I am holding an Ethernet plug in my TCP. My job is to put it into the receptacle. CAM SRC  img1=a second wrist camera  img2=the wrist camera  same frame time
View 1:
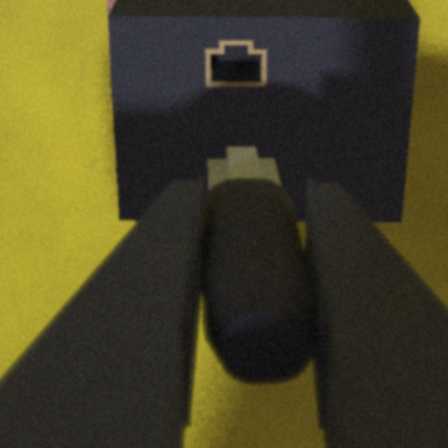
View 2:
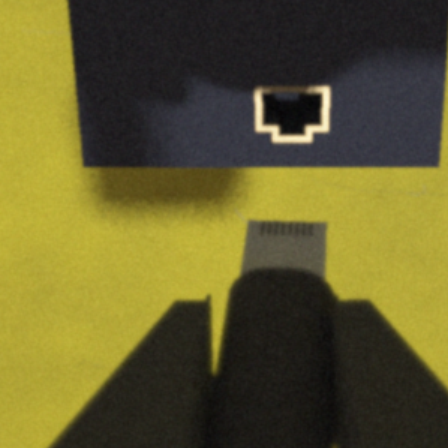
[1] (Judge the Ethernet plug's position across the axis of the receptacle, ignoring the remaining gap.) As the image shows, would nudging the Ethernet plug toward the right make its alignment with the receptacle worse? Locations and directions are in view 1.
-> Yes

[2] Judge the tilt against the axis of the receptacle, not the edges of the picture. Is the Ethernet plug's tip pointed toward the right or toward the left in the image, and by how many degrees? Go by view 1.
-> Toward the left, 3.1°

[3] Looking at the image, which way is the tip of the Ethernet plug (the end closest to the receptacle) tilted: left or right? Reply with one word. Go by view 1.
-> left

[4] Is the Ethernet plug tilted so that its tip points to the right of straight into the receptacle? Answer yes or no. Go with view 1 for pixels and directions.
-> no

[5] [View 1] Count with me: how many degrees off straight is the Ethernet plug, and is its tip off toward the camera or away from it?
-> 6.1 degrees, away from the camera.

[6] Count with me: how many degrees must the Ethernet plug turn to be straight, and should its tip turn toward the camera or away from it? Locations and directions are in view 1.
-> 6.1 degrees, toward the camera.

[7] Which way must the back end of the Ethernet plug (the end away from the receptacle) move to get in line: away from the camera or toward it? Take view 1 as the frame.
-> Away from the camera
